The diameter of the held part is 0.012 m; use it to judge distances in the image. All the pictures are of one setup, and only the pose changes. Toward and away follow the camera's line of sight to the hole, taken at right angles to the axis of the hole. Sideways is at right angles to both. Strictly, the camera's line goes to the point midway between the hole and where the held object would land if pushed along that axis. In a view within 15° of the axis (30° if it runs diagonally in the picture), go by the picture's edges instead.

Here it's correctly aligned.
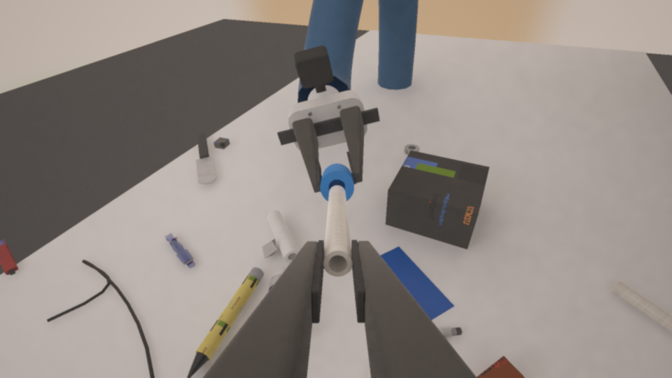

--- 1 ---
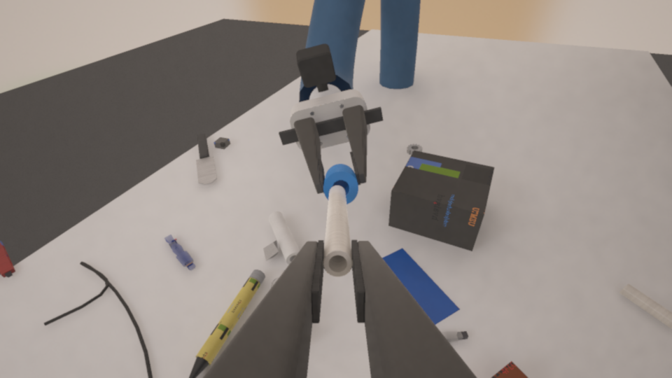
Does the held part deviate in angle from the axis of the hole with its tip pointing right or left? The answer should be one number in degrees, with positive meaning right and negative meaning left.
0.0
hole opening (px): (340, 188)
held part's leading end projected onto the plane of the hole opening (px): (337, 189)
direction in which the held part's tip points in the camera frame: [0.00, -0.23, 0.97]

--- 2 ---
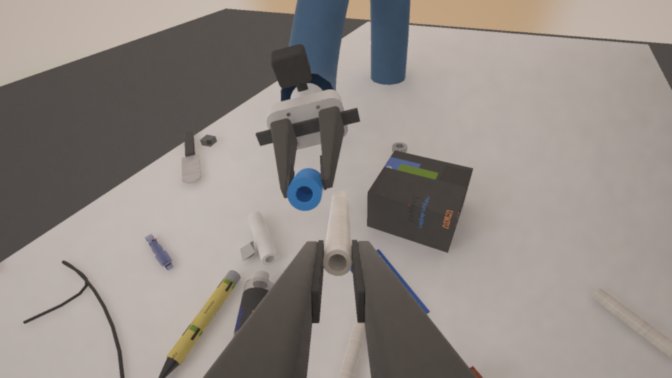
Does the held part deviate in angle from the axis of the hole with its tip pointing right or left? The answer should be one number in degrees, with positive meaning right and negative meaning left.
1.1
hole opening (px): (304, 194)
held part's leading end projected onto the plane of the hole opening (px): (340, 194)
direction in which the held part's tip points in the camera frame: [0.02, -0.20, 0.98]

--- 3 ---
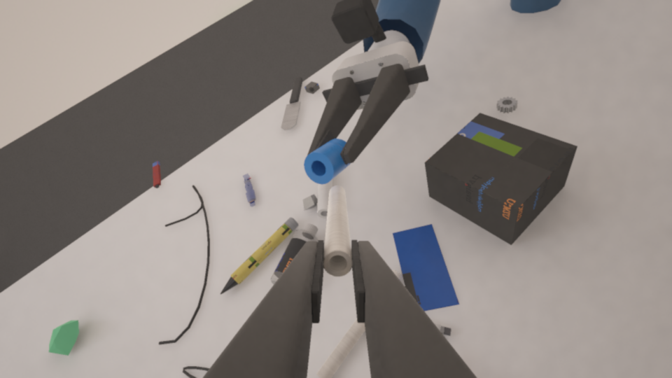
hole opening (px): (318, 168)
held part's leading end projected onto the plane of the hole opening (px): (346, 185)
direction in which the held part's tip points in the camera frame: [0.00, -0.23, 0.97]

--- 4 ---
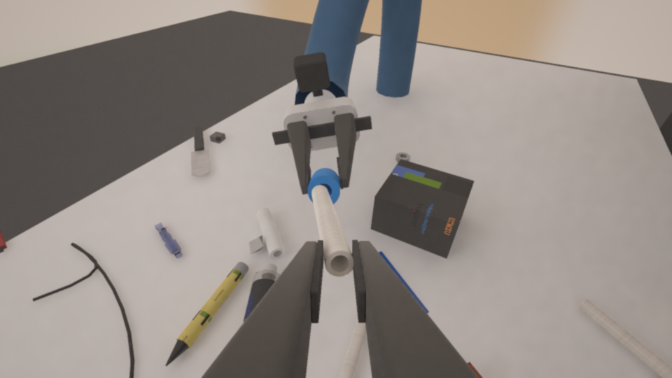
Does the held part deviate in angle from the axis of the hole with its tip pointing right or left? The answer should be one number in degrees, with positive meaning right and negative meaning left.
-6.8
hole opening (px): (323, 191)
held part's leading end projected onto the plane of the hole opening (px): (321, 184)
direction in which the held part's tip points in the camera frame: [-0.12, -0.24, 0.96]

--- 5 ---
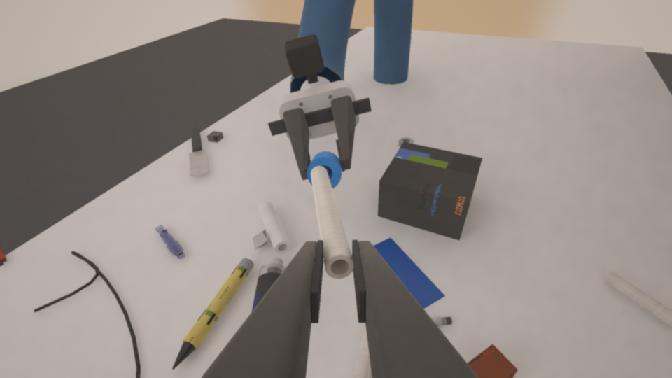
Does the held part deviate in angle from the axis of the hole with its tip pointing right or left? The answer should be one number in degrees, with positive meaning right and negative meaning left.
-7.0
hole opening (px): (324, 173)
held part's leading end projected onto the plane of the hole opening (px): (320, 169)
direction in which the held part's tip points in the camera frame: [-0.12, -0.37, 0.92]

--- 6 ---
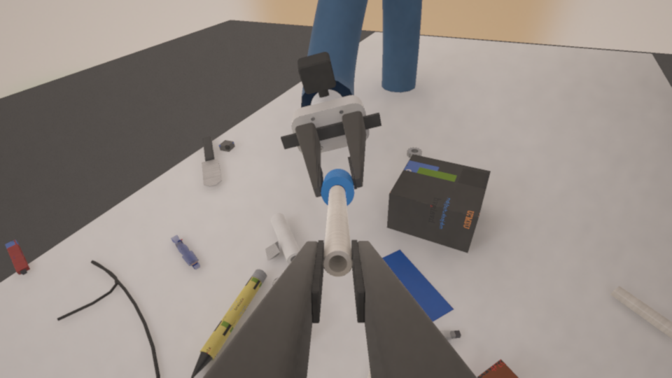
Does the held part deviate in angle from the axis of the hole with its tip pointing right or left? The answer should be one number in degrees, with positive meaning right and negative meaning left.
-1.0
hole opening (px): (337, 192)
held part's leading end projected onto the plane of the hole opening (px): (337, 186)
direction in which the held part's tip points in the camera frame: [0.00, -0.23, 0.97]

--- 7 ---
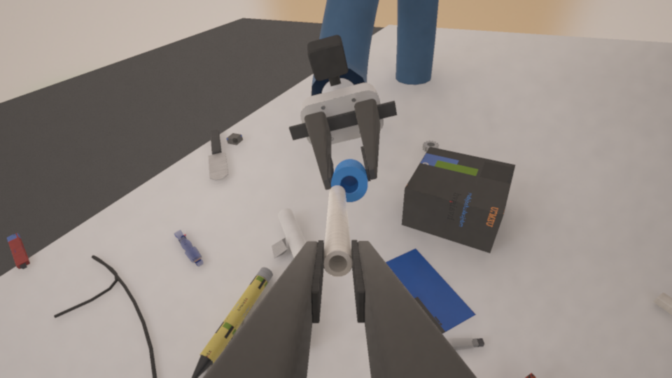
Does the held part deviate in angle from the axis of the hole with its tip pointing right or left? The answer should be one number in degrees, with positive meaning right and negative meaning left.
-2.9
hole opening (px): (349, 184)
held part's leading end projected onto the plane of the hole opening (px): (337, 193)
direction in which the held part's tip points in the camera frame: [0.00, -0.23, 0.97]
